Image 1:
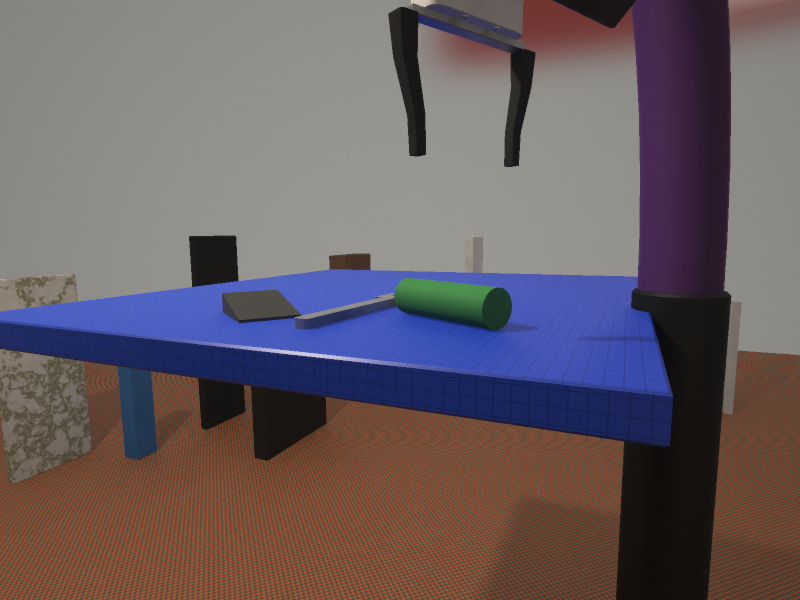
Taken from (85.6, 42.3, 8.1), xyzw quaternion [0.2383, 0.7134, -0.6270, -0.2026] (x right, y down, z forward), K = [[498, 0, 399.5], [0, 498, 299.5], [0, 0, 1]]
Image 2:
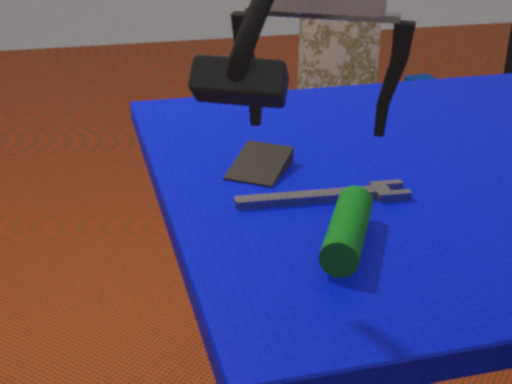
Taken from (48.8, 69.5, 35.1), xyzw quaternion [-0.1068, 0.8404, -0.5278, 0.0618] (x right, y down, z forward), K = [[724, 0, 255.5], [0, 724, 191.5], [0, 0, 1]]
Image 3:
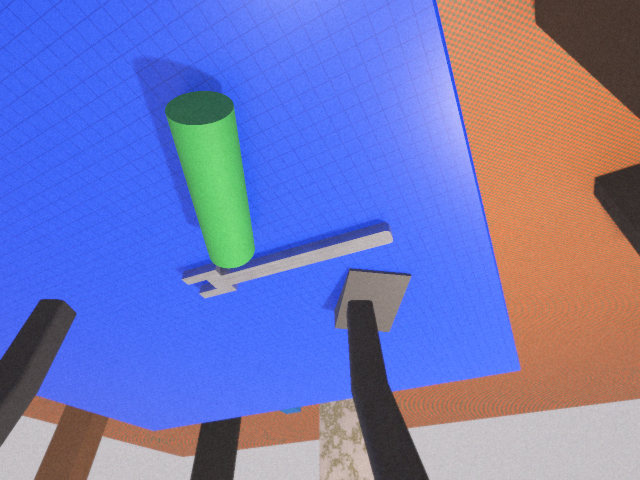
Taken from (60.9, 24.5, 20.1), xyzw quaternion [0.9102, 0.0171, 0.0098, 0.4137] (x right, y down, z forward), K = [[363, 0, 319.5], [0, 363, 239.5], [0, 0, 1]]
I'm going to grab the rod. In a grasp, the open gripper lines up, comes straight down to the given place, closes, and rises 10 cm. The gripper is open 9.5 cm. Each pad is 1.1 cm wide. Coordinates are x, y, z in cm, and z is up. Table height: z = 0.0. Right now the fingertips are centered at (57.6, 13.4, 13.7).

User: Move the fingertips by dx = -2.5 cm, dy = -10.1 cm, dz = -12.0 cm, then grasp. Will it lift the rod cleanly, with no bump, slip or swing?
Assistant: Yes.

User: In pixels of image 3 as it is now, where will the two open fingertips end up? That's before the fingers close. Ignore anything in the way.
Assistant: (169, 238) and (293, 238)

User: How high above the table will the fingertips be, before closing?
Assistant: 1.7 cm
